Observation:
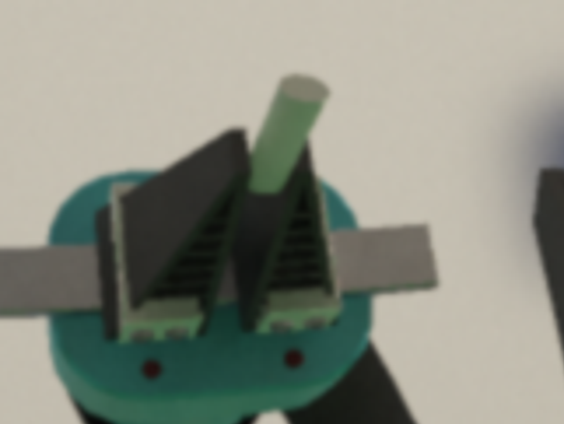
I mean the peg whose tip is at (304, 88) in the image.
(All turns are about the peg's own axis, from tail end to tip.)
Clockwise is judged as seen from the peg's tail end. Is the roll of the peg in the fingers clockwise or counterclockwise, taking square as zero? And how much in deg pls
15° counterclockwise

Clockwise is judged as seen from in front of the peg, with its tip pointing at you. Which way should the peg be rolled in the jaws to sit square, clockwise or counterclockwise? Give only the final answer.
Counterclockwise

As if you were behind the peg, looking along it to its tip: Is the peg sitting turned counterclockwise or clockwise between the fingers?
Counterclockwise
